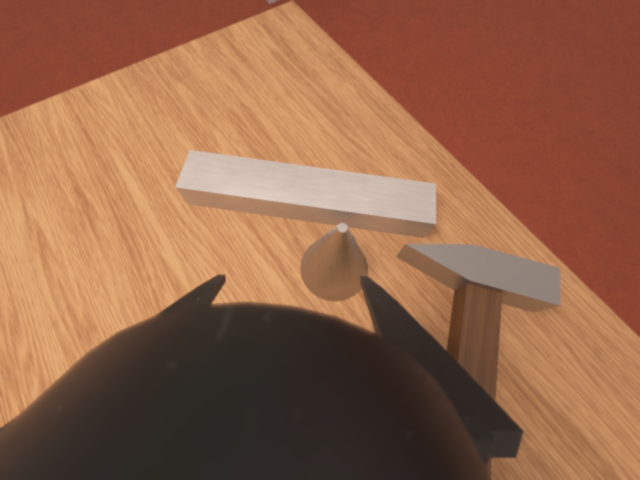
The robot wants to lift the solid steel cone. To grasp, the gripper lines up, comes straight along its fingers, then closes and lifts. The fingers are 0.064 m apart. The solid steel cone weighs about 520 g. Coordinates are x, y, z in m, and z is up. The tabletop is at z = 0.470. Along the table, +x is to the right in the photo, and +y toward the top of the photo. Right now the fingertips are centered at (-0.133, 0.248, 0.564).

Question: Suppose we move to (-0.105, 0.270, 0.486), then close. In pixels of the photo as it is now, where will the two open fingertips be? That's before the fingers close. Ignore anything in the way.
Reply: (295, 276) and (381, 277)

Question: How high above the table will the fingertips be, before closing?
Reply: 0.016 m

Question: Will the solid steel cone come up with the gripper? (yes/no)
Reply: no

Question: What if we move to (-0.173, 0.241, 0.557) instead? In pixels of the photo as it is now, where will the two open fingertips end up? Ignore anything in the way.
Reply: (145, 295) and (277, 296)

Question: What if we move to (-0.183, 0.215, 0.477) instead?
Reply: (179, 356) and (272, 357)

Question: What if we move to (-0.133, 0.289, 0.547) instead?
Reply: (242, 216) and (352, 217)

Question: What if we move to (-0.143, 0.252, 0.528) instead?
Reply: (225, 287) and (334, 288)

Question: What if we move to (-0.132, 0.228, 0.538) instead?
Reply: (237, 326) and (357, 327)

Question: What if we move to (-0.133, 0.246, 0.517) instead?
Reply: (245, 300) and (349, 301)

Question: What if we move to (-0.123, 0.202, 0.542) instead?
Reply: (246, 380) and (378, 381)

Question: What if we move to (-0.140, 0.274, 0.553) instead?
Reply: (224, 235) and (342, 237)
